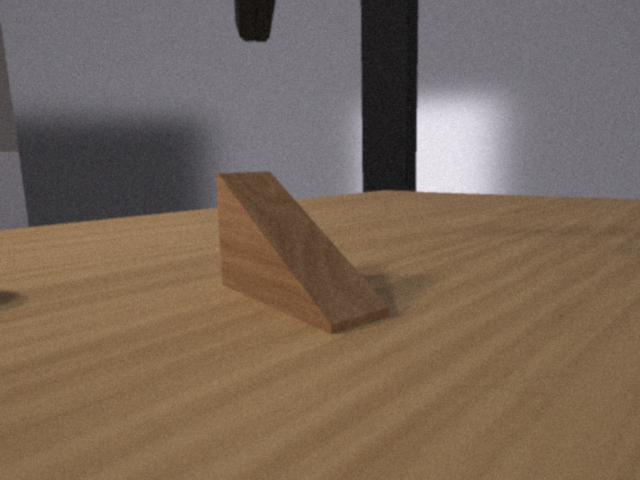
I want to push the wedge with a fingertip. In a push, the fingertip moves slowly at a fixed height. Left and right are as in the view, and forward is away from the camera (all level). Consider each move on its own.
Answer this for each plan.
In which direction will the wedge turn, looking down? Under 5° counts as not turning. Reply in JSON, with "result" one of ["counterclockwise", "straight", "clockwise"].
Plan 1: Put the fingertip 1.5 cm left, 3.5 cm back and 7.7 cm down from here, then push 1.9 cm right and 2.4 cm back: {"result": "straight"}
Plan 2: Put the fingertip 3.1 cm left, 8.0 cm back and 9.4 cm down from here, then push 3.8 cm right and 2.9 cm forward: {"result": "clockwise"}
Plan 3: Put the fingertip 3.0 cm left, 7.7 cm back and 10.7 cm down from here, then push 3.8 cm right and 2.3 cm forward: {"result": "clockwise"}
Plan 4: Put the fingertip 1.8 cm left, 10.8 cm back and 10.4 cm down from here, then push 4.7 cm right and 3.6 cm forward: {"result": "counterclockwise"}
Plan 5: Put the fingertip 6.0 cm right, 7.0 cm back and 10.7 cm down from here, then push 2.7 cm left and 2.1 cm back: {"result": "clockwise"}
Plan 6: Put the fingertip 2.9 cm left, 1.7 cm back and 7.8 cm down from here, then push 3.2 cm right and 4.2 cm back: {"result": "straight"}
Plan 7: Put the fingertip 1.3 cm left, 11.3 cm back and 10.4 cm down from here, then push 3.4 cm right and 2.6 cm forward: {"result": "counterclockwise"}
